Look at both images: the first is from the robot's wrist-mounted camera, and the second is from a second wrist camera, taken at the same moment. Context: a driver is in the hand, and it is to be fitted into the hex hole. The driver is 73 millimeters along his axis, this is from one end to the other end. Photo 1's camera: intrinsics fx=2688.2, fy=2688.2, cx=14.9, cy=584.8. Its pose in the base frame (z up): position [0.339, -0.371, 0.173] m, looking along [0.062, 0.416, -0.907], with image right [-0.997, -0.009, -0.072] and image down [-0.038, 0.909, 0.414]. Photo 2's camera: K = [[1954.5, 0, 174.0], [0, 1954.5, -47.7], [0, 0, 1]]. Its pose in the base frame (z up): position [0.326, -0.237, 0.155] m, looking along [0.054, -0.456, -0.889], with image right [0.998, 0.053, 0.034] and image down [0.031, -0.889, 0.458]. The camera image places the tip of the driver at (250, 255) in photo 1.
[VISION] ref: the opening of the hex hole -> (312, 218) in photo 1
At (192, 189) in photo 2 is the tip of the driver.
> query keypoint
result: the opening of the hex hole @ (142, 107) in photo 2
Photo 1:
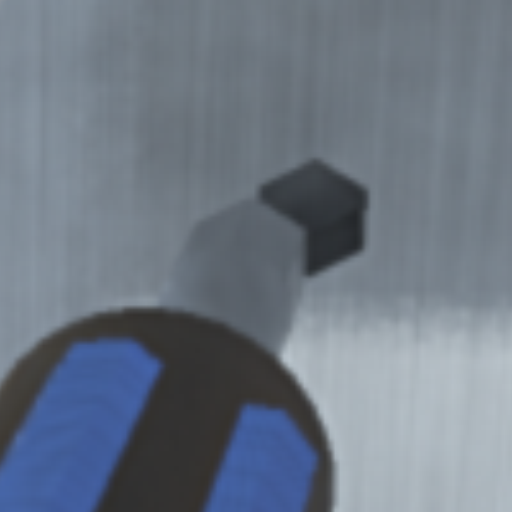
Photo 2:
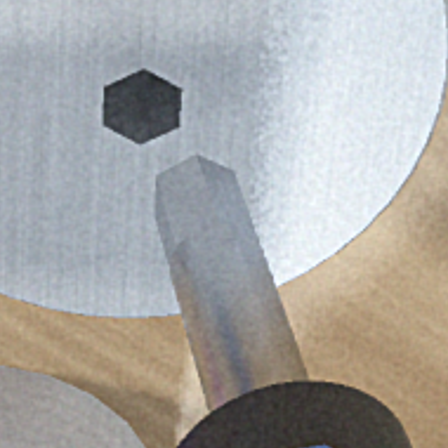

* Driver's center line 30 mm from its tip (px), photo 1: (167, 448)
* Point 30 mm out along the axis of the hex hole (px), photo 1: (329, 391)
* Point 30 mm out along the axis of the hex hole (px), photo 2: (150, 333)
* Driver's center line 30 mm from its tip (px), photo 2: (274, 443)
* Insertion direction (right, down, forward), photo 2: [-0.03, -0.46, 0.89]
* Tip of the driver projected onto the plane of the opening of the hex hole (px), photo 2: (187, 117)
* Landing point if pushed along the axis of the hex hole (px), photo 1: (249, 201)
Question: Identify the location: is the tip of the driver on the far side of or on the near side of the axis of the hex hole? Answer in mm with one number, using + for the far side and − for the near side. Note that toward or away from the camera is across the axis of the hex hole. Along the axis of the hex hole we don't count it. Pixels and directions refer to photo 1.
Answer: -1.3
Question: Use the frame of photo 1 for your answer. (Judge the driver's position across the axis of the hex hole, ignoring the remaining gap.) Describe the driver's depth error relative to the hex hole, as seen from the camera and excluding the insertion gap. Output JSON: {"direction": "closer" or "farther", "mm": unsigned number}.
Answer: {"direction": "closer", "mm": 1.3}
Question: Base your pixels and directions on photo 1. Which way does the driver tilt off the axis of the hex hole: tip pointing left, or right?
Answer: Right
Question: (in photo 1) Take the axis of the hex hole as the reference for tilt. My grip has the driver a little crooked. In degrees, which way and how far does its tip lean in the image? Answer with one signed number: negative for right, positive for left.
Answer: -8°
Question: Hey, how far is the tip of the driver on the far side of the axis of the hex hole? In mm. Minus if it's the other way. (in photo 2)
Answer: +1.3
